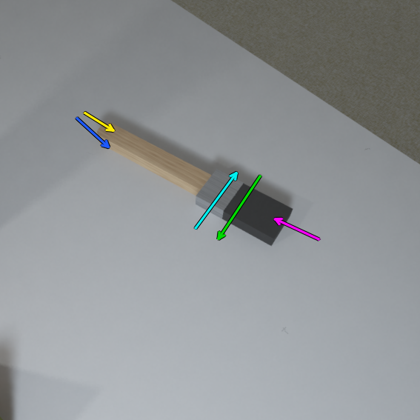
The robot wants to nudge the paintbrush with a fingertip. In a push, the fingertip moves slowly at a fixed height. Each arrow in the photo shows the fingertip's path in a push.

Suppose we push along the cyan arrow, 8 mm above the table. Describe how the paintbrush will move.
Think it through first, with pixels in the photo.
The push goes from [195, 228] to [236, 173].
In the photo, it goes mostly up.
The center of mass is at [197, 182].
The push's line passes right of the center of mass.
Pushing up, right of the center of mass, turns it counterclockwise.
Answer: It slides, and turns counterclockwise by about 25° (seen from above).
